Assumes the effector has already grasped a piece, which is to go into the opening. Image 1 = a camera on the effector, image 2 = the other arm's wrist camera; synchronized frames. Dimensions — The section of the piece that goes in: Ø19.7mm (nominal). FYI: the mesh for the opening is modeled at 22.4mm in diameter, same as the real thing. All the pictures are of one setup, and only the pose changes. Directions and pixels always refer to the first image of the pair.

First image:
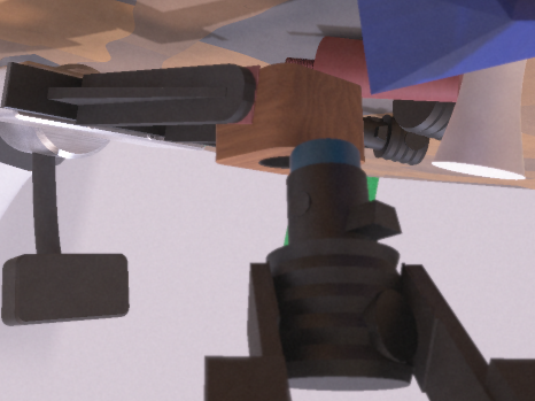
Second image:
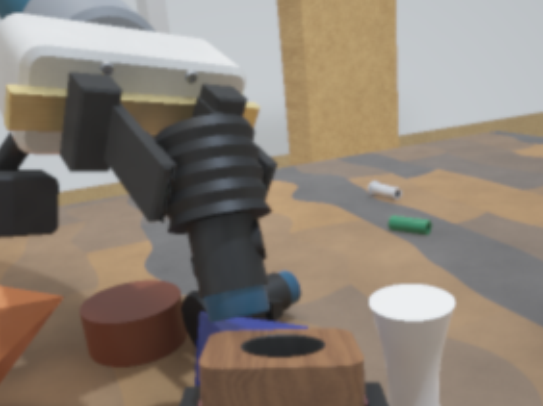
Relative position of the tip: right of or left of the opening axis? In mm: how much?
right, 9.4 mm
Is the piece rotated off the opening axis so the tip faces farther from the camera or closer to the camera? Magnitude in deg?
farther, 15°

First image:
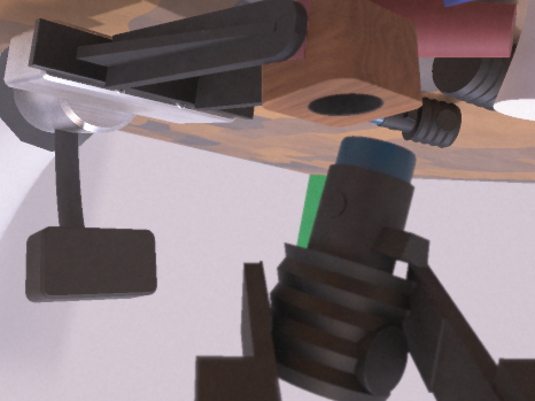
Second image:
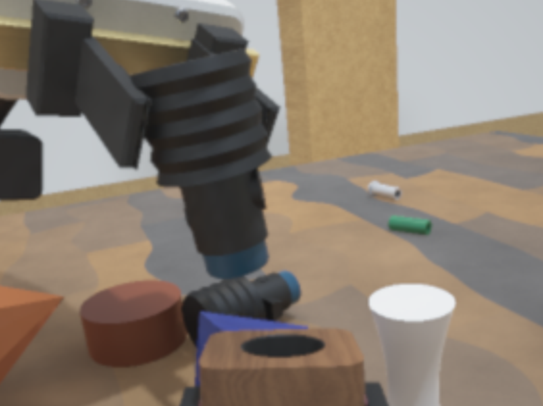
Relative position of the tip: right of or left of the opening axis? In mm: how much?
right, 8.7 mm
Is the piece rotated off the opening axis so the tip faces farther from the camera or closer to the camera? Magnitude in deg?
0°

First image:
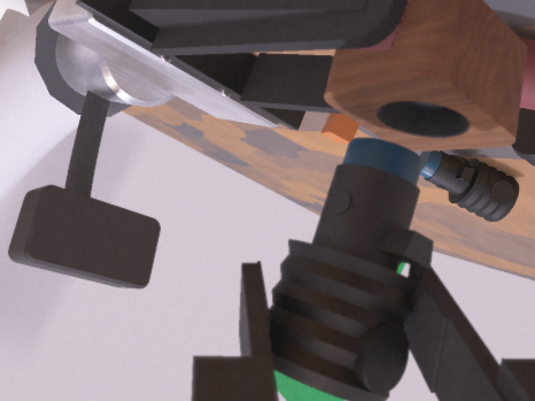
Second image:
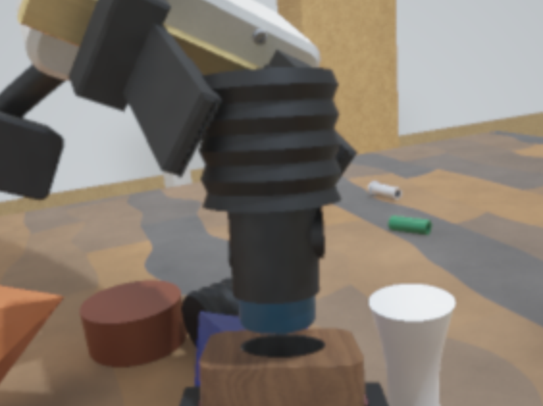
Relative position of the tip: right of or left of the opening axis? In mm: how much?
left, 7.4 mm
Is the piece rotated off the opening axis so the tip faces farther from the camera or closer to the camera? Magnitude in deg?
closer, 3°

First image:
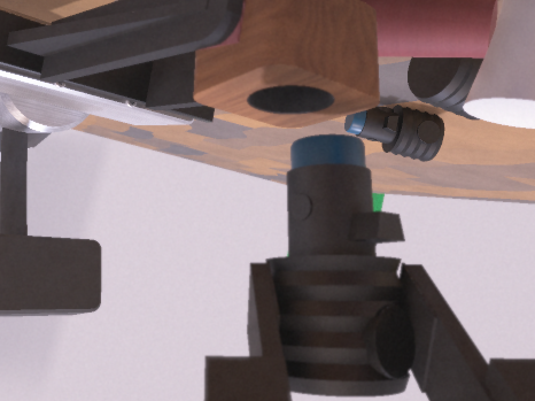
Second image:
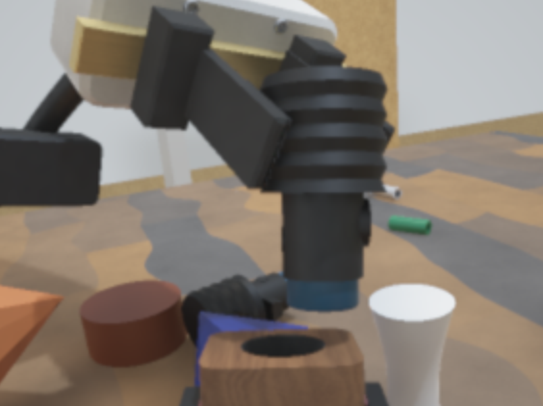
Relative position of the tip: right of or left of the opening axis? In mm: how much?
right, 9.6 mm
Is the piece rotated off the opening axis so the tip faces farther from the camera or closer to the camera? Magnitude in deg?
0°

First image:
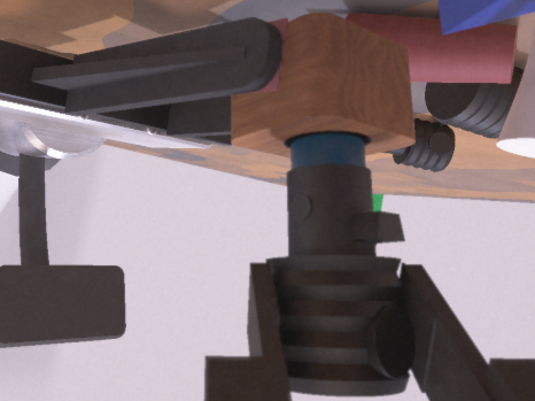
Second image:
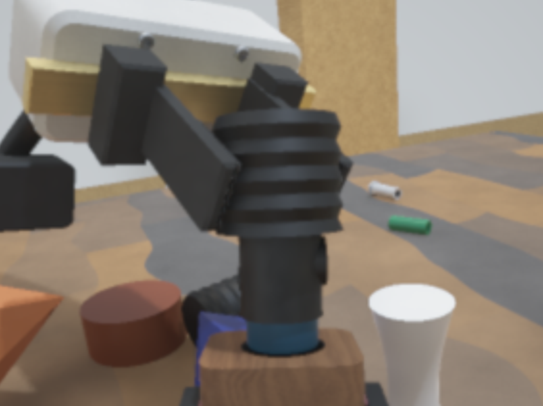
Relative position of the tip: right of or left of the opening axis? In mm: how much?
0.0 mm
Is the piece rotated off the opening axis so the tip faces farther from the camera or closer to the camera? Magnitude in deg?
0°

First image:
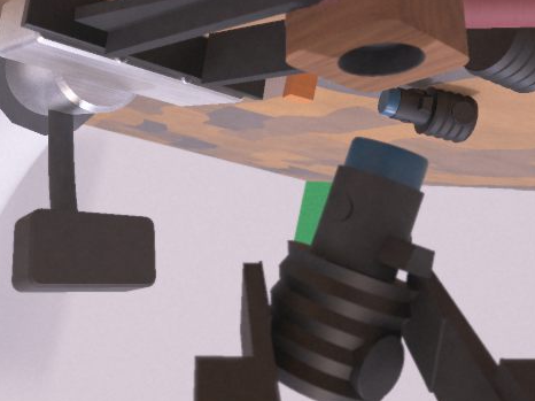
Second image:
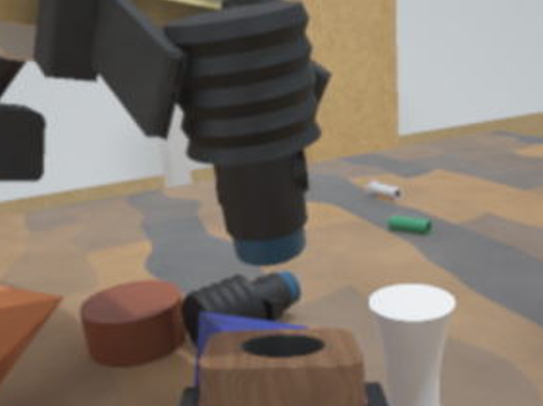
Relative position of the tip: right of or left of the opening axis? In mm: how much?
right, 1.4 mm
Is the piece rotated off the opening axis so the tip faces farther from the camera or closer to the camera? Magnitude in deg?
closer, 7°
